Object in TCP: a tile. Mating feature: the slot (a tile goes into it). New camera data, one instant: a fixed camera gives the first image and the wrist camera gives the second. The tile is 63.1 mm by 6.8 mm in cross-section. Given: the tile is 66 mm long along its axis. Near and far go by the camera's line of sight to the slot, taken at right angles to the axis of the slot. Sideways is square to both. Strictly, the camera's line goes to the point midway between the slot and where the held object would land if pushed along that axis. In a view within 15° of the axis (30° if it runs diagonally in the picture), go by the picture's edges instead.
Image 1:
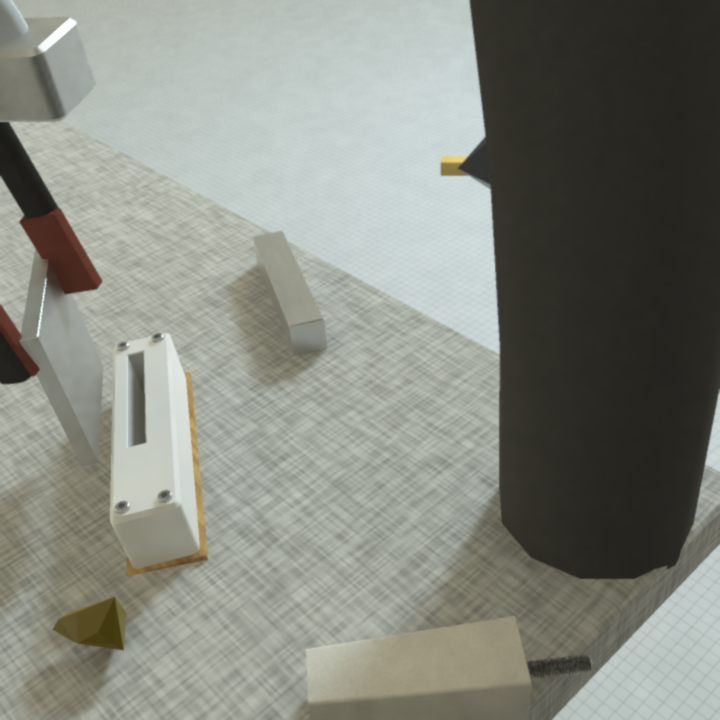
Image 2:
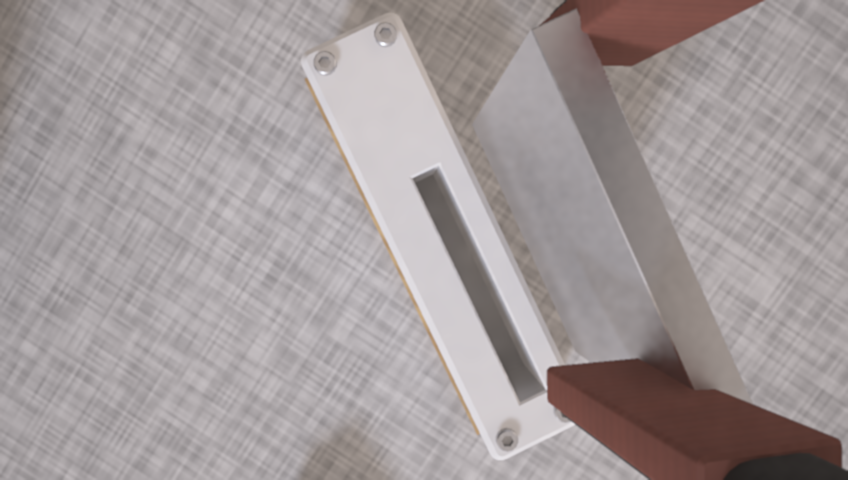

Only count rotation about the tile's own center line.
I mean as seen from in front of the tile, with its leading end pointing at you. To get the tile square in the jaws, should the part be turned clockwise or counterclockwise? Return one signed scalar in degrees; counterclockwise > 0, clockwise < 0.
23
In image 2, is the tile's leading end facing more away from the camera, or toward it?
away
